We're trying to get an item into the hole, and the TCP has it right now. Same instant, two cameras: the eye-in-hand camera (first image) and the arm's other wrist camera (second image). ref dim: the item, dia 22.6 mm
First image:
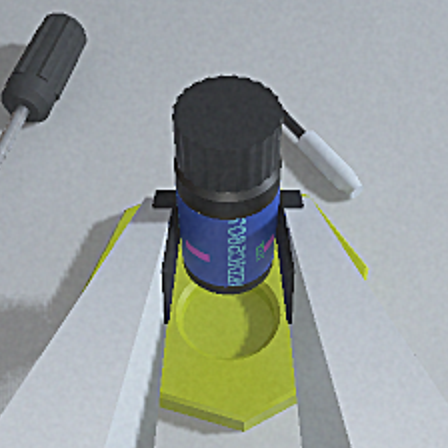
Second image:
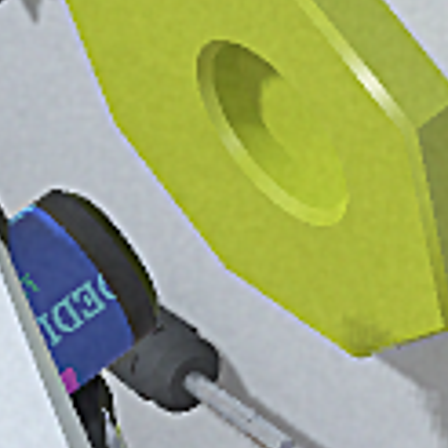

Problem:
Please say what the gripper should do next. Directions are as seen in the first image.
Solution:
It's lined up and straight, so slide it straight in.
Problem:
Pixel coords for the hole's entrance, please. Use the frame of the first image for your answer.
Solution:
(228, 312)
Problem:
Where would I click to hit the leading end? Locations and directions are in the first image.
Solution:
(228, 260)
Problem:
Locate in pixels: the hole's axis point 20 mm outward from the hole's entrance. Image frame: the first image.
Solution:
(228, 272)
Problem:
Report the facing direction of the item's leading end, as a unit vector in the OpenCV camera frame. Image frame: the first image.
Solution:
[0.00, 0.65, 0.76]
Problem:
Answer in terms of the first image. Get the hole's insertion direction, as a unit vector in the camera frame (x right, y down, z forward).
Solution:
[0.00, 0.65, 0.76]
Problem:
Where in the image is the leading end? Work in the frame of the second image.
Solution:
(112, 252)
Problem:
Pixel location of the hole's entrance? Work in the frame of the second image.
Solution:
(268, 135)
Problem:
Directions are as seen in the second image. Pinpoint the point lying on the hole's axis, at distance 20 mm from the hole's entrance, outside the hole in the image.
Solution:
(152, 219)
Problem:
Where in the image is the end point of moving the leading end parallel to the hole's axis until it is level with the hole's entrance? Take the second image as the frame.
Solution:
(273, 135)
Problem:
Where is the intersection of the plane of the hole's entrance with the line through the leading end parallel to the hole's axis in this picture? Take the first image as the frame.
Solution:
(228, 315)
